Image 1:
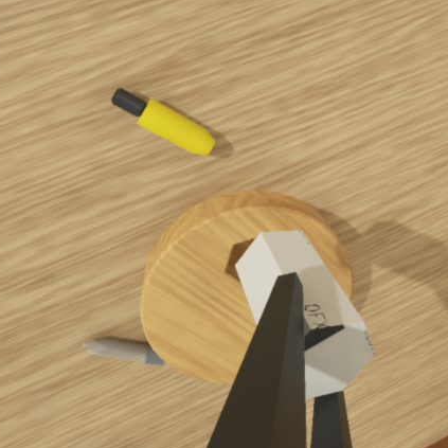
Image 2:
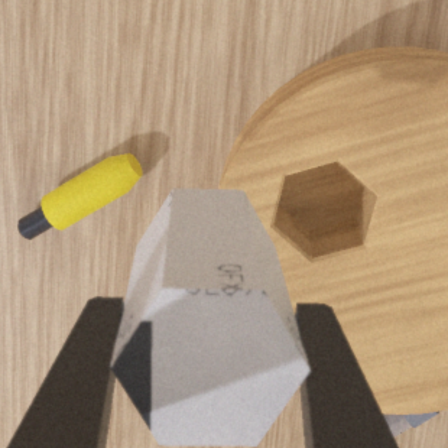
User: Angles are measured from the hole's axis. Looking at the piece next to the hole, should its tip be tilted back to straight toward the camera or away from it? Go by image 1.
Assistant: Its tip should be tilted back away from the camera.
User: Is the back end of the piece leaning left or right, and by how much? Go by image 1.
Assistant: Right, 3°
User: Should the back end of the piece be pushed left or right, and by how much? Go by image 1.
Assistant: Left, 3°
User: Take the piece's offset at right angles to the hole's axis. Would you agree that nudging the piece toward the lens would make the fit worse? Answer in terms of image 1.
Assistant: Yes
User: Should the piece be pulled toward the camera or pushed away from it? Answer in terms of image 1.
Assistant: pushed
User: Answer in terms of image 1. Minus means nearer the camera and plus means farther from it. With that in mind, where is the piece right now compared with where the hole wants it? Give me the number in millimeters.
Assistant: -33.8 mm
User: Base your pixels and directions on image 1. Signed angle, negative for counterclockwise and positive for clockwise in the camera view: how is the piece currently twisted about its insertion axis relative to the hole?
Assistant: 20°
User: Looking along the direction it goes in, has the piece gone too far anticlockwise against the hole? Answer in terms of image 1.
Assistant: No
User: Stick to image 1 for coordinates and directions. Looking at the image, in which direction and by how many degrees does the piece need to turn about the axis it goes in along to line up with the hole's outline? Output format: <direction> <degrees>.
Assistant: counterclockwise 20
